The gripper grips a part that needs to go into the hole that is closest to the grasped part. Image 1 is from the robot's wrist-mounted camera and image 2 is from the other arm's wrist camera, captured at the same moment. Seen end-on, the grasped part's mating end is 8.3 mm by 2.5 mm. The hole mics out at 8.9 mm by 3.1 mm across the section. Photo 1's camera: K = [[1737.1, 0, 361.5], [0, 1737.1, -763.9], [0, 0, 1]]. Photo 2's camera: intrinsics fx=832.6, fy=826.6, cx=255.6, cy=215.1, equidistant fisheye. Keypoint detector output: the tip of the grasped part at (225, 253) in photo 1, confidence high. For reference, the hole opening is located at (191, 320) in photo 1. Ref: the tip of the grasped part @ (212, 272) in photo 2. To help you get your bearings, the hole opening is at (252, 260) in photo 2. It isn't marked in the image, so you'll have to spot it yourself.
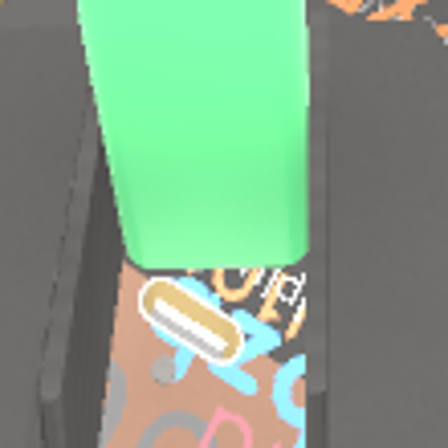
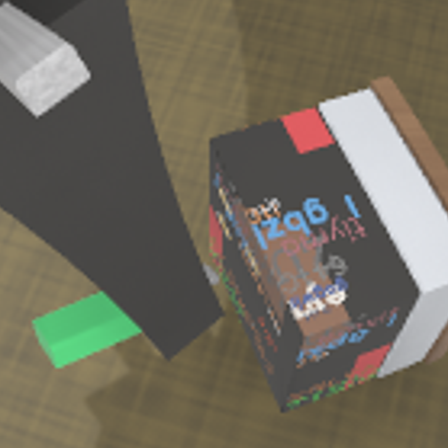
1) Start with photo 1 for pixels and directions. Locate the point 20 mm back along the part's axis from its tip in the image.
(211, 137)
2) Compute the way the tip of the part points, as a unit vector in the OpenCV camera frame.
[0.00, 0.78, 0.62]
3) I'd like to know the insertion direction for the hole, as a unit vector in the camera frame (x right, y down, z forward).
[-0.19, 0.80, 0.56]
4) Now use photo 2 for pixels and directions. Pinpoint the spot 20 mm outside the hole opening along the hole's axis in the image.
(179, 284)
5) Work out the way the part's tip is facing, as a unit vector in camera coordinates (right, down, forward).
[0.84, -0.35, 0.42]
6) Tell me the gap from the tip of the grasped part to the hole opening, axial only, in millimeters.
10.8
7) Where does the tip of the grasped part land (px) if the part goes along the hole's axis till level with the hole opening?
(251, 259)
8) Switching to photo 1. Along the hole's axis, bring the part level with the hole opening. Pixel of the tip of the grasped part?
(205, 315)
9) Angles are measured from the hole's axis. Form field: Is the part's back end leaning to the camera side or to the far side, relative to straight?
The back end leans 6° to the camera side.
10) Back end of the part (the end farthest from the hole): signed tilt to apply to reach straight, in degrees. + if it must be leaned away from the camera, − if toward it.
6°
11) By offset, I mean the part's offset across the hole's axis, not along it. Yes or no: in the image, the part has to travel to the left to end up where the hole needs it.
Yes
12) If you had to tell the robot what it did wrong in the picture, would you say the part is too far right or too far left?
I'd say it's too far right.
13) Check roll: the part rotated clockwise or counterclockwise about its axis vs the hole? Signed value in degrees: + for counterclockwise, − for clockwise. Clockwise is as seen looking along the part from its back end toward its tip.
28
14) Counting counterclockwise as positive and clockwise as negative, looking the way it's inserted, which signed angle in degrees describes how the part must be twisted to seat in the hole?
-28°
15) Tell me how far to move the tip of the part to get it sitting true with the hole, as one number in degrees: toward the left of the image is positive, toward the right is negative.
10°
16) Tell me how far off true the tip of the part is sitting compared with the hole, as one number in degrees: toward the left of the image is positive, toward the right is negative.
-10°
